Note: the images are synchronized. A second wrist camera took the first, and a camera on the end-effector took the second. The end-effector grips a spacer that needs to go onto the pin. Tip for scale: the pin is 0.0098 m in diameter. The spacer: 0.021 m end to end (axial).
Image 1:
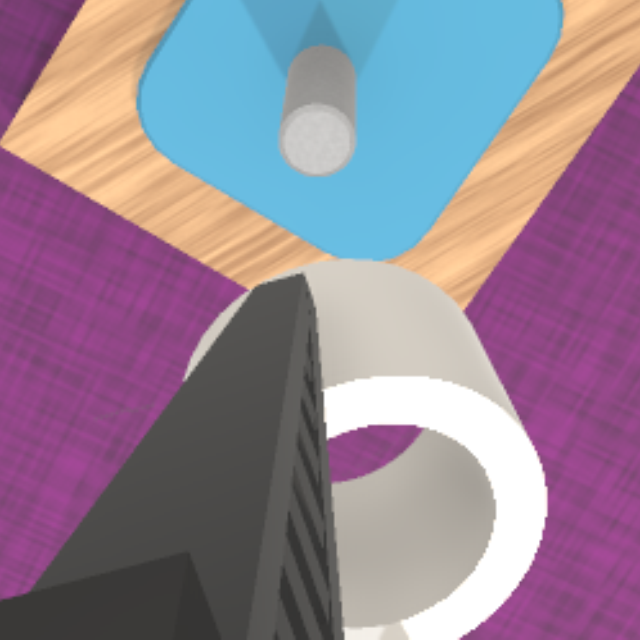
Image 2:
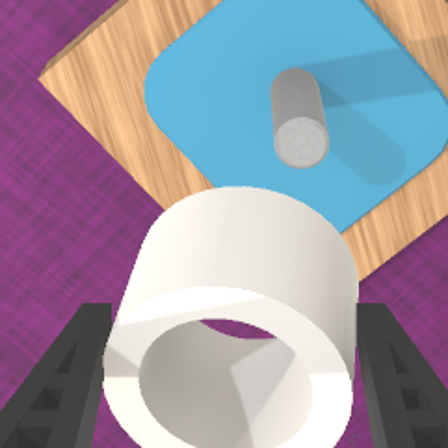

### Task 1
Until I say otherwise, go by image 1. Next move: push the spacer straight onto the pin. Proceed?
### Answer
No. Swing the spacer's rear end 11 degrees left and 4 degrees toward the camera, pivoting on its leading end. Move the spacer 9.3 mm toward the camera. Then guide it straight on.
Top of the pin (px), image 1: (317, 142)
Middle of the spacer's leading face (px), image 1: (334, 393)
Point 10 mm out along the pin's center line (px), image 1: (315, 170)
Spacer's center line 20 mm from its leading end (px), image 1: (376, 524)
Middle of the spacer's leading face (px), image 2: (247, 278)
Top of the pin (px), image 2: (302, 144)
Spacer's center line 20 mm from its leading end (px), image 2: (225, 385)
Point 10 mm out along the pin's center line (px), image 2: (305, 167)
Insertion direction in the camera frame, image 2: [0.00, -0.26, 0.97]
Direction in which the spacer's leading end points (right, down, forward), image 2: [0.13, -0.41, 0.90]
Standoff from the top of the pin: 47.4 mm
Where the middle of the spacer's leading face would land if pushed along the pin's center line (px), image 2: (246, 144)
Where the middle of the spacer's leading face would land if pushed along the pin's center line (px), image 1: (339, 212)
